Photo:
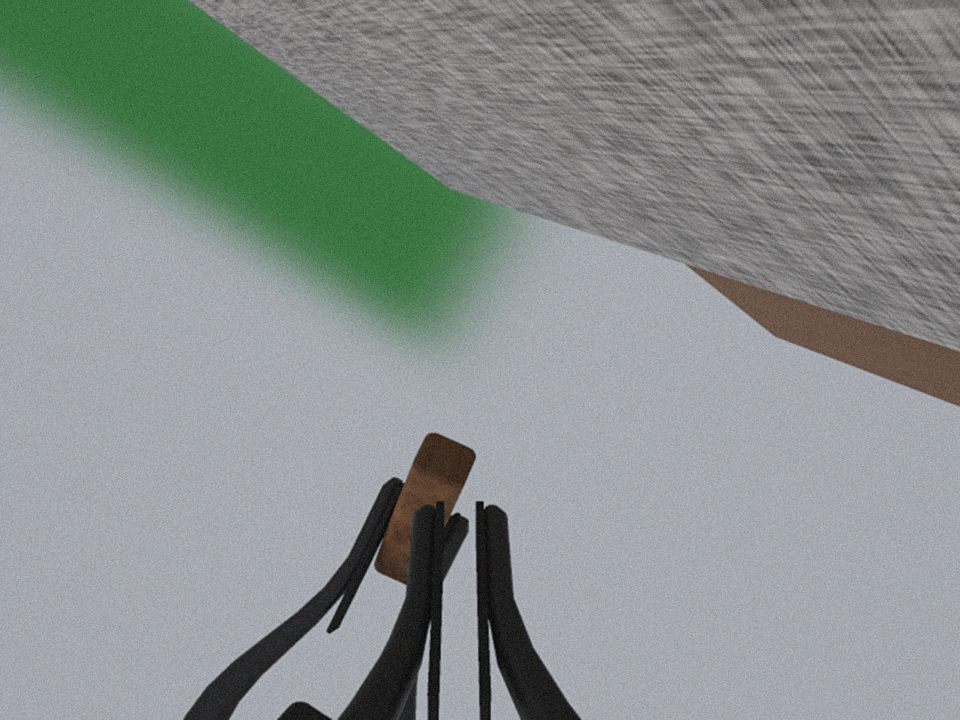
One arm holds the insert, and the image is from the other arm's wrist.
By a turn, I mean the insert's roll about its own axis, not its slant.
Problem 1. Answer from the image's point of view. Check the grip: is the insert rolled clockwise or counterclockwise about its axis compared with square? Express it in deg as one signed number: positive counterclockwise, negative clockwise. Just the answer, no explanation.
12
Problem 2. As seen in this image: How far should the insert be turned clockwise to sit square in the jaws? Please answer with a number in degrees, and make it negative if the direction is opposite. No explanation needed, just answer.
12
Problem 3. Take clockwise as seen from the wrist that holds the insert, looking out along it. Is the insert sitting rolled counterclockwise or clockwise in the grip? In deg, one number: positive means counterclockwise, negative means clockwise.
-12
